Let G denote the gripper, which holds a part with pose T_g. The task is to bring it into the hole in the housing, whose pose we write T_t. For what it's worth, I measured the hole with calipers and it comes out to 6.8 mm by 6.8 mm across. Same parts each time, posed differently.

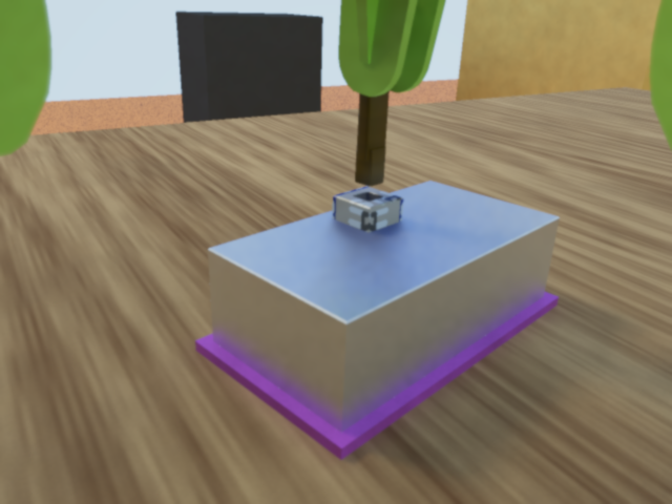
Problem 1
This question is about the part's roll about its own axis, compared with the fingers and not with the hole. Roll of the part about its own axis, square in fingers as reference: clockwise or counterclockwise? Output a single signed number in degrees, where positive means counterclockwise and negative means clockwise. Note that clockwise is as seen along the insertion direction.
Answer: 0

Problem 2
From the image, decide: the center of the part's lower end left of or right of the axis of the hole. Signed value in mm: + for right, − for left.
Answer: 0

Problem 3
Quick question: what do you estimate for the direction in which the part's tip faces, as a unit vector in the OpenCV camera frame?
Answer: [-0.03, 0.92, 0.40]

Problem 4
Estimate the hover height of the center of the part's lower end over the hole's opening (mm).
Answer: 4 mm

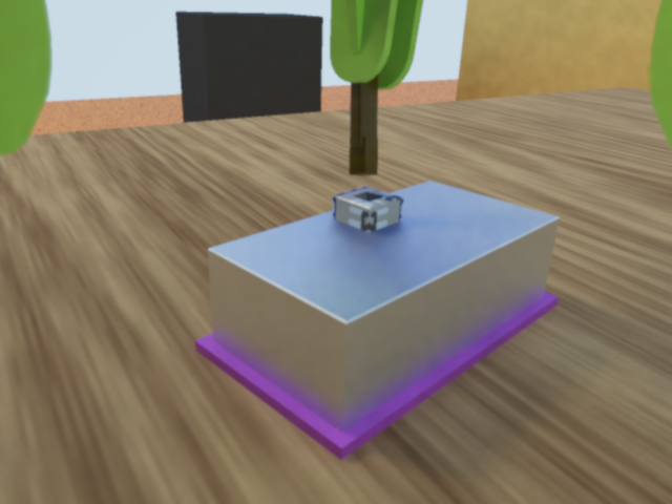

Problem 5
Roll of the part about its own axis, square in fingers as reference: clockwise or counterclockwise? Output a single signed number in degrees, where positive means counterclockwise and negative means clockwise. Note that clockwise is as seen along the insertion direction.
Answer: 0

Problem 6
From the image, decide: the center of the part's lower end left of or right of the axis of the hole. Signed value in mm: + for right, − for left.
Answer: -2

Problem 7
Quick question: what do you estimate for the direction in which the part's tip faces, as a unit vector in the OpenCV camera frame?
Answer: [-0.01, 1.00, 0.04]

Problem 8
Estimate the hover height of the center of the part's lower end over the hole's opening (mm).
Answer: 5 mm

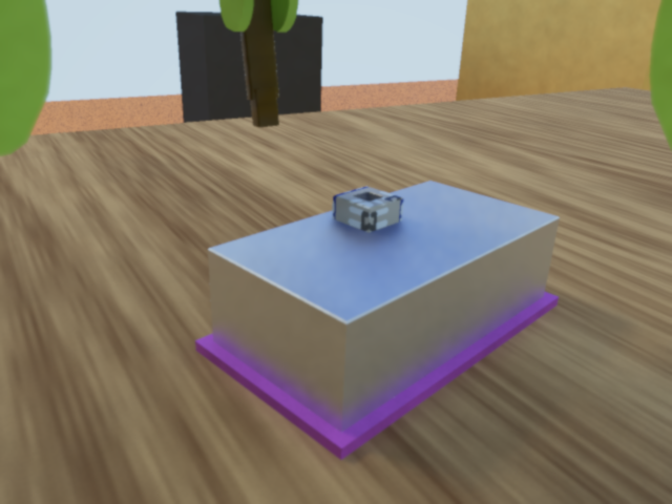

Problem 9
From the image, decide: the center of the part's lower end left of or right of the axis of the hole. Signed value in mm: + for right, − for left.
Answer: -30

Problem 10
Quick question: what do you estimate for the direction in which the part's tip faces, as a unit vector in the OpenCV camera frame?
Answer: [0.06, 0.94, 0.33]

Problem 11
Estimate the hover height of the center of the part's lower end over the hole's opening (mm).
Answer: 19 mm

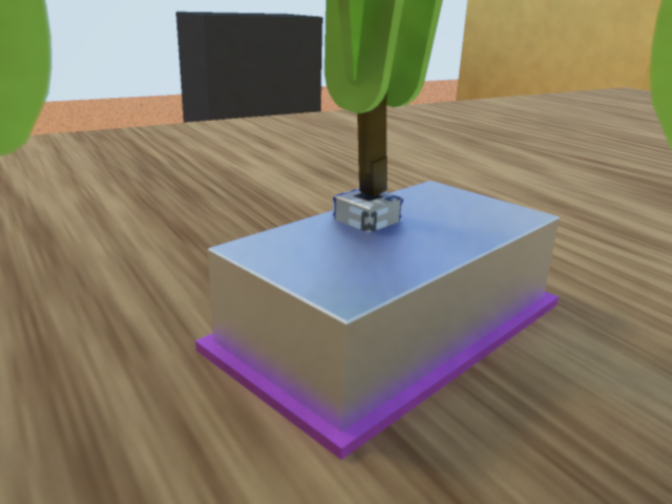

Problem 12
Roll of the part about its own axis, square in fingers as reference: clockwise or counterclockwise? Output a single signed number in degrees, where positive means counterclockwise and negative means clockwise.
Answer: 0

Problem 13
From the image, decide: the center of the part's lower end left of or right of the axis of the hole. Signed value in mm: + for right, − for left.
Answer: 1

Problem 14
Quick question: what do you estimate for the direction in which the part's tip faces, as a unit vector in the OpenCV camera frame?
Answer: [0.05, 0.85, 0.52]

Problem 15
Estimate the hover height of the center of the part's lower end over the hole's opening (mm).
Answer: 1 mm

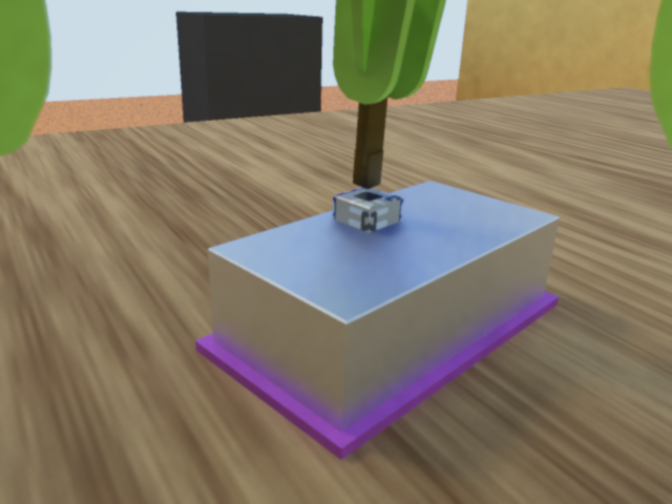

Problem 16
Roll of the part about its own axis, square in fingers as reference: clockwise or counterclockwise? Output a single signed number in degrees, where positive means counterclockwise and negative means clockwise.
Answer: 0

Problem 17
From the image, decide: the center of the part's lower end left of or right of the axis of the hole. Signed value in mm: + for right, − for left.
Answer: -1

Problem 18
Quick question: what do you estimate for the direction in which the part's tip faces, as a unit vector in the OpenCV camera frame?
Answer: [-0.05, 0.86, 0.50]

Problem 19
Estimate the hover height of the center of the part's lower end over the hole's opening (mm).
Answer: 3 mm

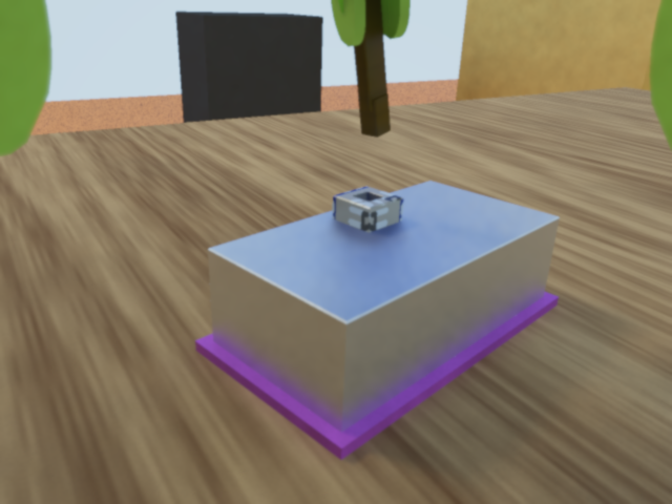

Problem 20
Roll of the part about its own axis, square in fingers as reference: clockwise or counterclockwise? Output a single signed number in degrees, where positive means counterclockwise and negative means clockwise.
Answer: 31

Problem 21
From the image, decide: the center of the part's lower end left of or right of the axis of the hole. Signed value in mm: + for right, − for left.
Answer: 1

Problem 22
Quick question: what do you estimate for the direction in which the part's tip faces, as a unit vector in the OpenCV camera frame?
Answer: [0.11, 0.86, 0.51]

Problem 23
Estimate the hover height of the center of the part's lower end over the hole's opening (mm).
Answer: 18 mm

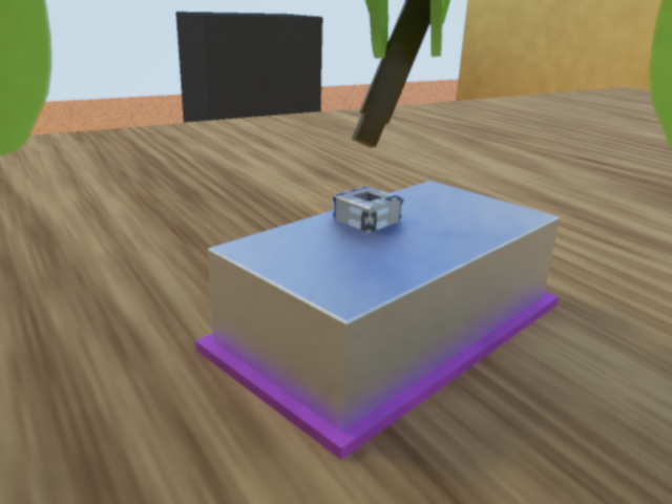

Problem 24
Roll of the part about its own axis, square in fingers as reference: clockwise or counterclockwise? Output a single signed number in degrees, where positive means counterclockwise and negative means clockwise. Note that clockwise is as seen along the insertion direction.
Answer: 26

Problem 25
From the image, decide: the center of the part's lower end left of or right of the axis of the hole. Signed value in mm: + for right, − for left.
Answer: -2

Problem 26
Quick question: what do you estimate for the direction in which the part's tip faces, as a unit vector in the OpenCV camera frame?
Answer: [-0.38, 0.92, 0.05]

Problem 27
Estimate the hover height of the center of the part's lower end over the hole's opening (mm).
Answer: 16 mm

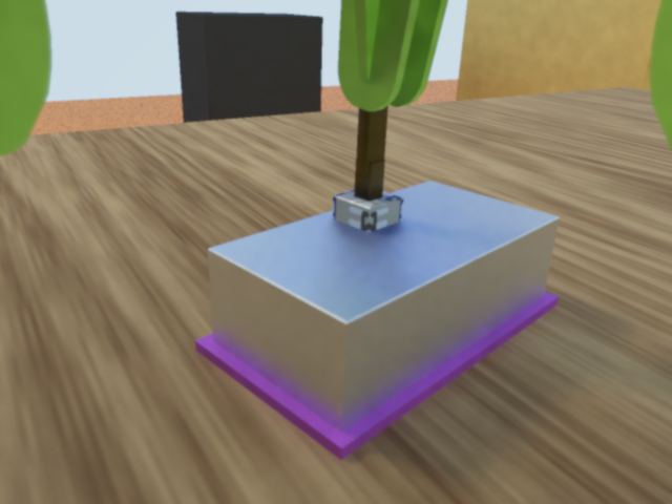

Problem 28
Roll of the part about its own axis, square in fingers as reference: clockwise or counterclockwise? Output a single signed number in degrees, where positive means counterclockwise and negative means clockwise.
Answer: 0

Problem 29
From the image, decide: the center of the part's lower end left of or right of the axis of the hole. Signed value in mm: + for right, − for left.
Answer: 0

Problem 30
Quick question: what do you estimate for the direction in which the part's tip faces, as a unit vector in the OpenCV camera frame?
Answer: [-0.03, 0.92, 0.40]

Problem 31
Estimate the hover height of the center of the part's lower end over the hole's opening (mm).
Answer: 0 mm
